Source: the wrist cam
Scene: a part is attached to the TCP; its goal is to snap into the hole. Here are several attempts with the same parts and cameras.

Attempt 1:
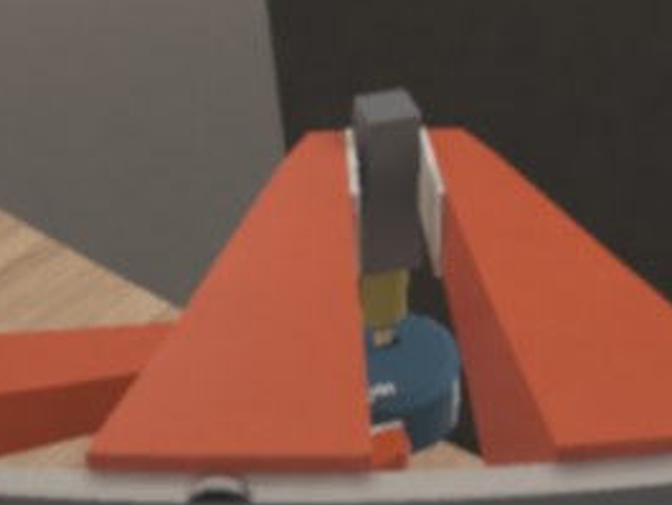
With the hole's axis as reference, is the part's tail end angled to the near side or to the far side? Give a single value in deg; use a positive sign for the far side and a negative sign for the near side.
1
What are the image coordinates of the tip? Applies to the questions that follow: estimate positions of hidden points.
(382, 340)
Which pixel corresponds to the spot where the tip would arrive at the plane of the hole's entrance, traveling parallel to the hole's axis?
(382, 341)

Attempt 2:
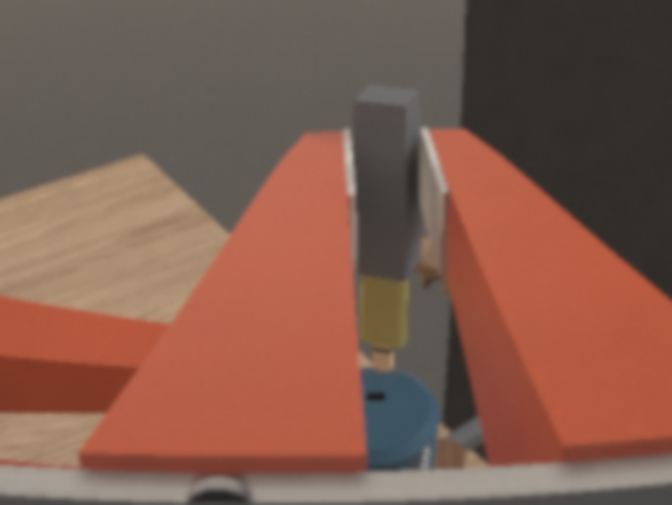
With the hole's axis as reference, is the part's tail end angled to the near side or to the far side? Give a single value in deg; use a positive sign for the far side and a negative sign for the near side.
13
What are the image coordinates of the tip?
(382, 367)
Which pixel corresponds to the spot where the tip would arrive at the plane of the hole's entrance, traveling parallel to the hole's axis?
(380, 418)

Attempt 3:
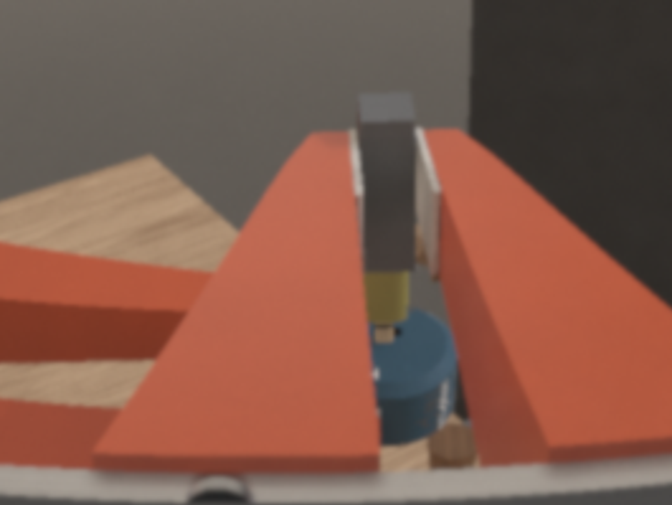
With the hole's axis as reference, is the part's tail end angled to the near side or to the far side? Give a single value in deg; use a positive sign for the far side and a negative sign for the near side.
-1
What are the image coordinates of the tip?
(383, 338)
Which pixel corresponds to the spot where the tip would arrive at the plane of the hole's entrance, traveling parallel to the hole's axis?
(383, 339)

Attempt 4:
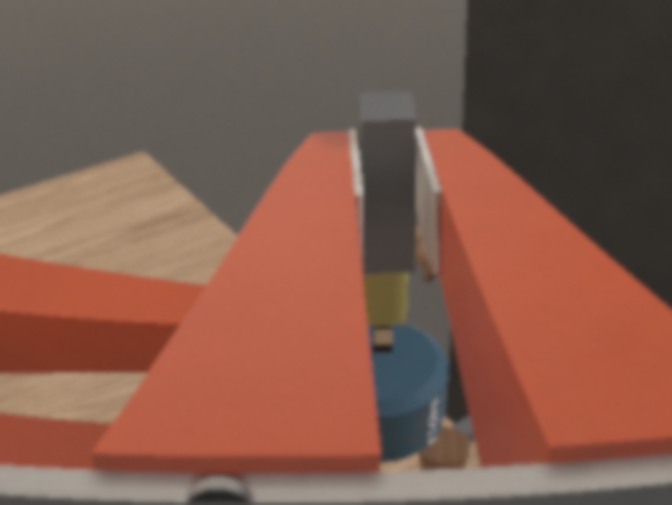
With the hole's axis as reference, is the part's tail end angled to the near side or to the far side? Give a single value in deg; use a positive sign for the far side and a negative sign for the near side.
0
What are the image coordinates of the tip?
(382, 340)
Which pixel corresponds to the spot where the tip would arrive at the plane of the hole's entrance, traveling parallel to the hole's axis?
(382, 348)

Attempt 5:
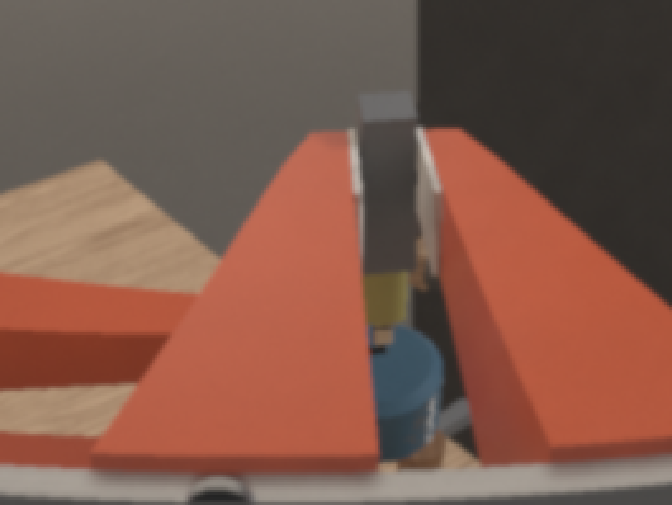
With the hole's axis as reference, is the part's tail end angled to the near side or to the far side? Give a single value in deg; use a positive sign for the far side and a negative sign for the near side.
0
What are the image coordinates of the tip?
(382, 340)
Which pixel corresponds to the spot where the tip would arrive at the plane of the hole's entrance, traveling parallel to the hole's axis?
(381, 351)

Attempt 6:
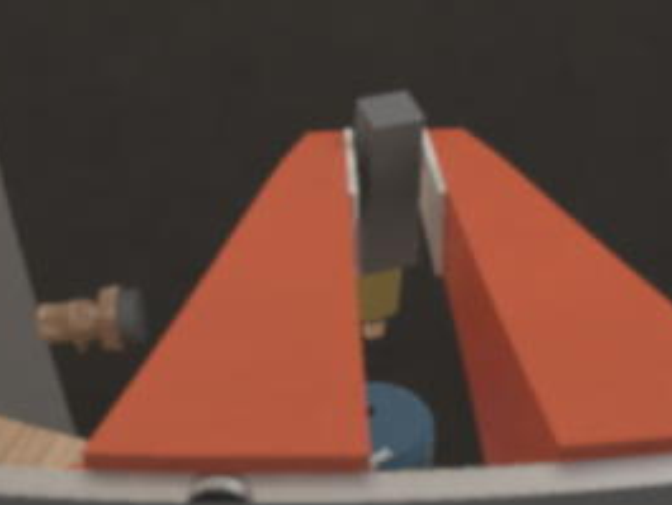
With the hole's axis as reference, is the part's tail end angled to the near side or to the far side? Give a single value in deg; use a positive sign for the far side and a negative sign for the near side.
-3
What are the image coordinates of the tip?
(373, 333)
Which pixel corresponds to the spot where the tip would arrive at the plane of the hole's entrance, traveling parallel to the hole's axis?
(371, 420)

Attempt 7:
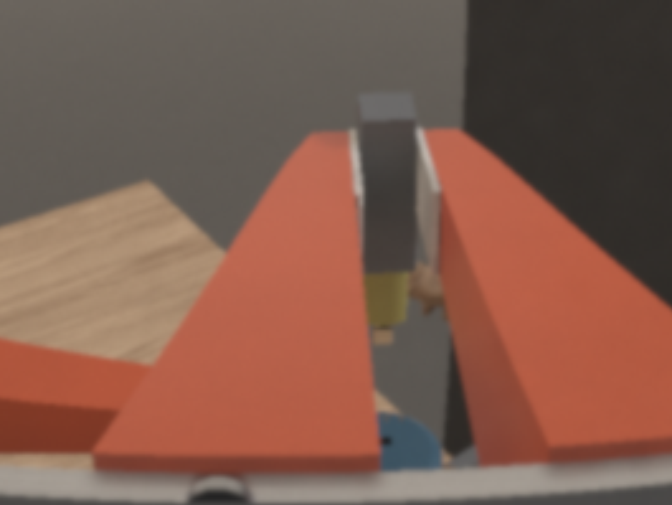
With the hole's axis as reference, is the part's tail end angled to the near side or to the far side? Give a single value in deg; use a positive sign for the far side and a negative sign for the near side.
0
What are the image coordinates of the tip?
(382, 340)
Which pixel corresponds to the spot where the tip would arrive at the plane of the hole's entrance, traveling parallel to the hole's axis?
(379, 438)

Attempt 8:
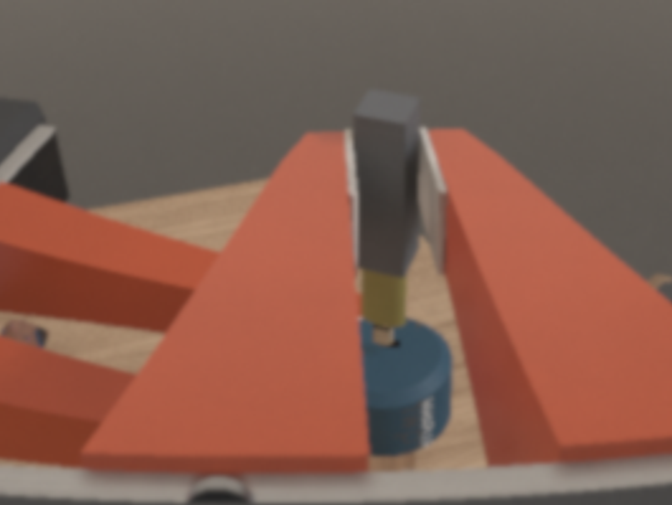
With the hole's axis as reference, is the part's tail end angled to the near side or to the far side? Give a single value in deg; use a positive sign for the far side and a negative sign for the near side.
-2
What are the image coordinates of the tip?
(382, 340)
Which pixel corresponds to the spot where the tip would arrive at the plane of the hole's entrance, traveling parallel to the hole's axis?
(382, 349)
